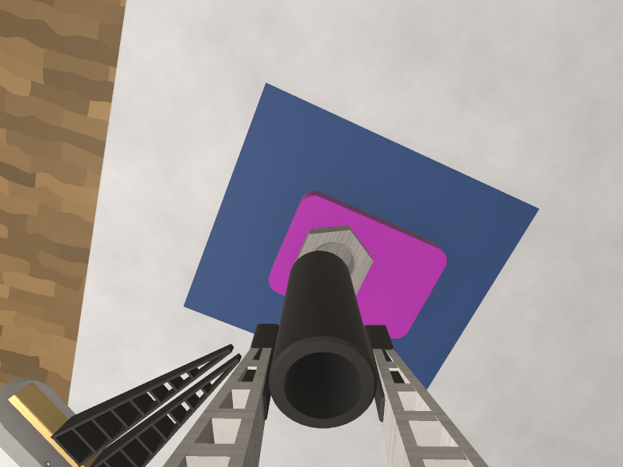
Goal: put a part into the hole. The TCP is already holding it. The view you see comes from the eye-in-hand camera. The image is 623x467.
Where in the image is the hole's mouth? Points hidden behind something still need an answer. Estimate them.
(333, 265)
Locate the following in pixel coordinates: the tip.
(319, 279)
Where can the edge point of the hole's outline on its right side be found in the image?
(354, 263)
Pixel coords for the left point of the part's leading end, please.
(289, 282)
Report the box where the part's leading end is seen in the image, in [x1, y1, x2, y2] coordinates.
[289, 250, 350, 307]
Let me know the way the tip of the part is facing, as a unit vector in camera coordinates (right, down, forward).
[0.01, -0.26, 0.97]
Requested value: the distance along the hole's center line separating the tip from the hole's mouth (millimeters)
77.3 mm
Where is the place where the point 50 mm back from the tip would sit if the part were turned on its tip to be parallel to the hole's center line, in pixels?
(322, 355)
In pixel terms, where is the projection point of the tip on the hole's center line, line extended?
(342, 330)
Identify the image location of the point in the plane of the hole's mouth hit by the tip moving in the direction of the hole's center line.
(318, 231)
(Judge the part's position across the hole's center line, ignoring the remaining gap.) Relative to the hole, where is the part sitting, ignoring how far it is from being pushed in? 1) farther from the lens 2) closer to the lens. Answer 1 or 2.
2
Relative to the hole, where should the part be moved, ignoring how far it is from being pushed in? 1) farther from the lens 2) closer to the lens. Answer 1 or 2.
1
